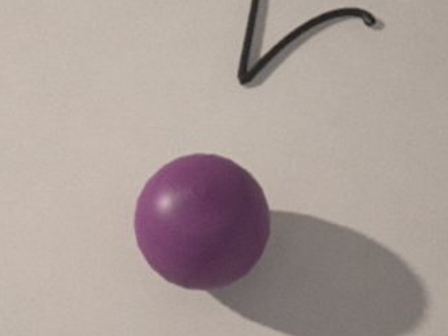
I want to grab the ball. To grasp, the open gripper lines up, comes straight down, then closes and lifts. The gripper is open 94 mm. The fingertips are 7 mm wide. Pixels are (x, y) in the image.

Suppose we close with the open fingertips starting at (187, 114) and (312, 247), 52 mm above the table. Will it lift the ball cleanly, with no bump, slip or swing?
No.
